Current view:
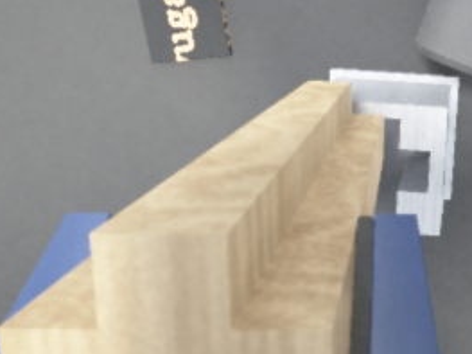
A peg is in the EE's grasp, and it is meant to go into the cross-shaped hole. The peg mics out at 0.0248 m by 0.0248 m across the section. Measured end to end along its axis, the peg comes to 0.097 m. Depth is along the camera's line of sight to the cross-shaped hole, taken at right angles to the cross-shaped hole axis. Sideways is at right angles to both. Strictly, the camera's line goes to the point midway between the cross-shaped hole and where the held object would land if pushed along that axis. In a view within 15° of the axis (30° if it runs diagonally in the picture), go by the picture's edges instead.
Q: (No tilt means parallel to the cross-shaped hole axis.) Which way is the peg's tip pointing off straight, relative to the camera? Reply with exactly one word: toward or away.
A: away
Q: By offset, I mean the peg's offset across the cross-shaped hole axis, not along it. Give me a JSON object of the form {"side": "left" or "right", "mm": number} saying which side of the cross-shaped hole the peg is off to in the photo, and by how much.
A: {"side": "left", "mm": 13.6}
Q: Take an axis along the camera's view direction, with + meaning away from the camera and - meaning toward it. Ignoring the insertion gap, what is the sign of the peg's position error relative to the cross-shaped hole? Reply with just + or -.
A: -
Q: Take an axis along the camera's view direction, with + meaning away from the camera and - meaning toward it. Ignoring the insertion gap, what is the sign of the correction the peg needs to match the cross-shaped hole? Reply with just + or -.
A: +
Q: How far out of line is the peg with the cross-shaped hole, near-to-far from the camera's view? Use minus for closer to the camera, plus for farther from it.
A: -3.0 mm
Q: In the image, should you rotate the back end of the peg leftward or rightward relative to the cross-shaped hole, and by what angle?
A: Leftward, 3°
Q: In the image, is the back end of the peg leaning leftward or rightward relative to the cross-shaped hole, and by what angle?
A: Rightward, 3°
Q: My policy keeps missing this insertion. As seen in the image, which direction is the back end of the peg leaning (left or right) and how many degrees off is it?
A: Right, 3 degrees
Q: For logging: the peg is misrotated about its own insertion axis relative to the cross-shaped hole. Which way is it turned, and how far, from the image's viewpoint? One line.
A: counterclockwise 2 degrees
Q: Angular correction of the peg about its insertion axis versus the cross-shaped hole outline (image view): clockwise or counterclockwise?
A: clockwise
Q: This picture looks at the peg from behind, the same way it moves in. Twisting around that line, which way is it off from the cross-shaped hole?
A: Counterclockwise.
